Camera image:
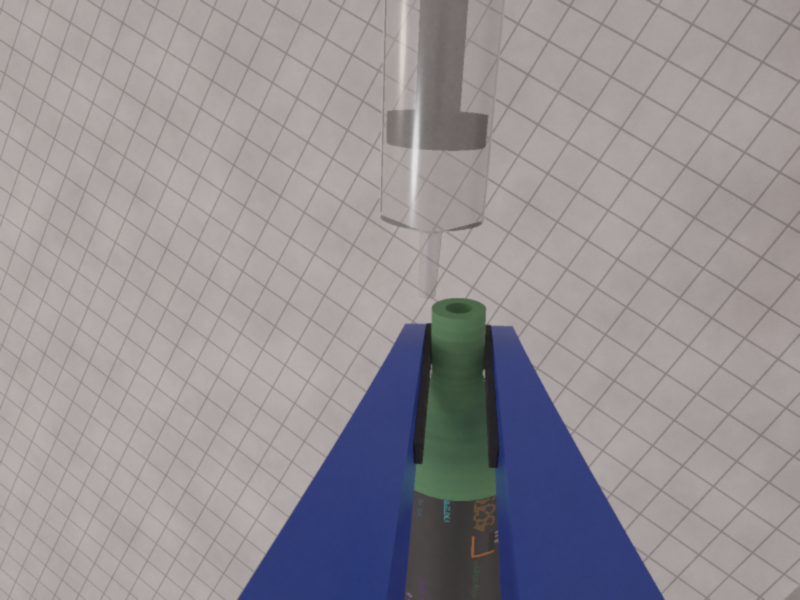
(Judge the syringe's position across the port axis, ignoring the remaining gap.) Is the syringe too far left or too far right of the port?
left
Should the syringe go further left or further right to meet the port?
right
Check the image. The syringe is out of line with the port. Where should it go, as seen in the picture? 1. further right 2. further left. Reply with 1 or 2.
1
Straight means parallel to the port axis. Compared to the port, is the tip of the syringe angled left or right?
Left.
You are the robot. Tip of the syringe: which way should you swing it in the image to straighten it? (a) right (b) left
a
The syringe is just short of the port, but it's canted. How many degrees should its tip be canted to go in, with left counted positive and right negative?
-3°
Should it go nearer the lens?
Yes
